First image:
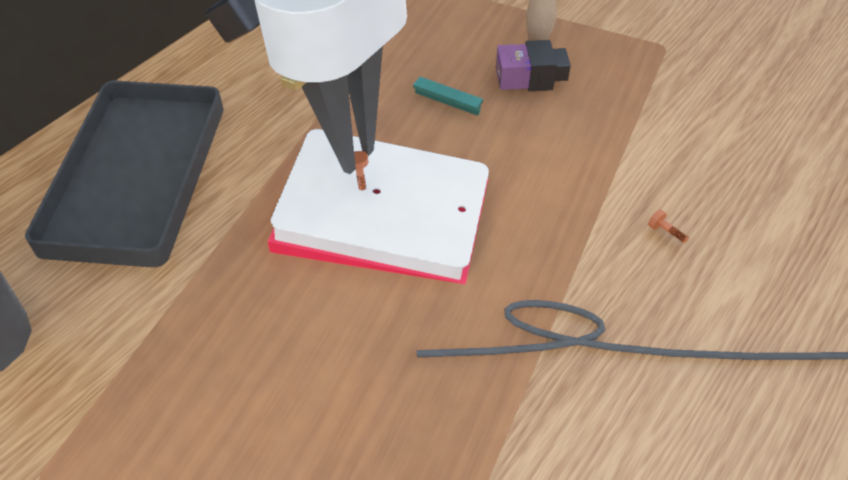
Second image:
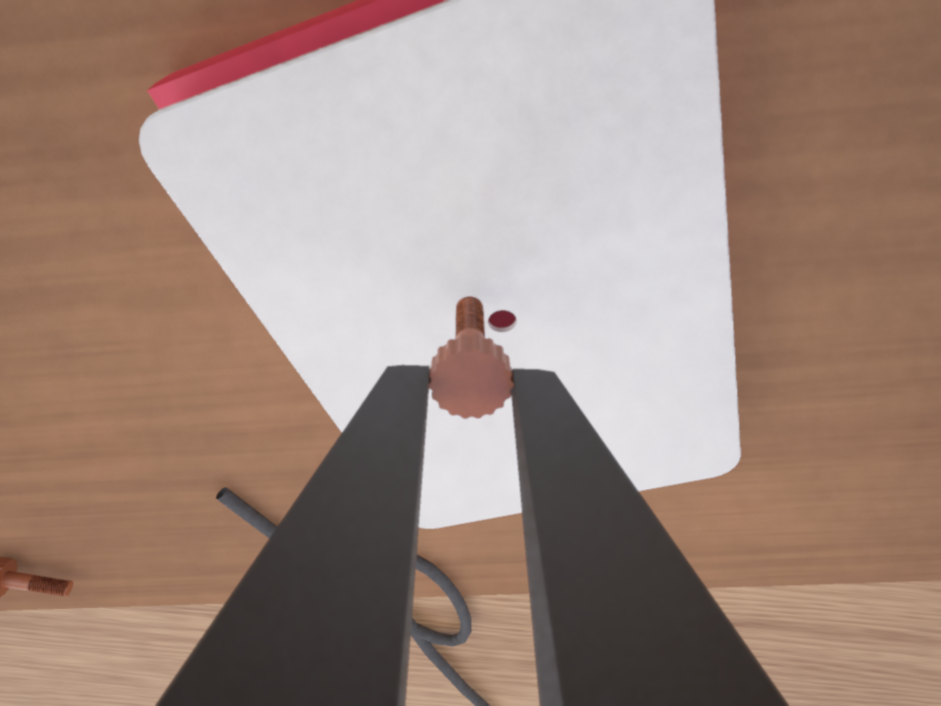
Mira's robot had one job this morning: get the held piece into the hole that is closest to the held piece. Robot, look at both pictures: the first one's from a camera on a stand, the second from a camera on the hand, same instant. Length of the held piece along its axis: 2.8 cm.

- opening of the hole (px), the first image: [376, 190]
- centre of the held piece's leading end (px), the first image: [362, 188]
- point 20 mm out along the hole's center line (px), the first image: [377, 171]
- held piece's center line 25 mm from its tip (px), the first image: [358, 160]
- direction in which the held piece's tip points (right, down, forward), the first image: [0.07, 0.69, 0.72]
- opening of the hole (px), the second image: [502, 321]
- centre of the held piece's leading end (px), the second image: [469, 308]
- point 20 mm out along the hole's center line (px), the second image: [506, 385]
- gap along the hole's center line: 5 mm
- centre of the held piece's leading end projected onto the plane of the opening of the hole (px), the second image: [469, 294]
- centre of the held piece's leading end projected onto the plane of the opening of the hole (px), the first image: [362, 192]

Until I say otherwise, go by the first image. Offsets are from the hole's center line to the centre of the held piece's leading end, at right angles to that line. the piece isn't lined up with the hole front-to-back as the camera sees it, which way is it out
forward, toward the camera

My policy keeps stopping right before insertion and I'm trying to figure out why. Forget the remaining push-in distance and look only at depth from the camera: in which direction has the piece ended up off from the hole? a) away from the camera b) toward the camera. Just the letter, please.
b

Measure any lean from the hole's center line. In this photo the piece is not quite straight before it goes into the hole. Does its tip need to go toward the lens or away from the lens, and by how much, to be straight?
Away from the lens, 6°

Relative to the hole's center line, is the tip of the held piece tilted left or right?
right

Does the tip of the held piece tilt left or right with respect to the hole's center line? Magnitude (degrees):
right, 9°

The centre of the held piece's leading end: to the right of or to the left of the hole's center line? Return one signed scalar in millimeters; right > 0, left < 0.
-10

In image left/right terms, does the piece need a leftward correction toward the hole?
No

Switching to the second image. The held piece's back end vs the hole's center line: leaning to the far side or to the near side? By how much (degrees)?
near side, 10°

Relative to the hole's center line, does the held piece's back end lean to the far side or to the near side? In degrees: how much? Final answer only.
near side, 10°
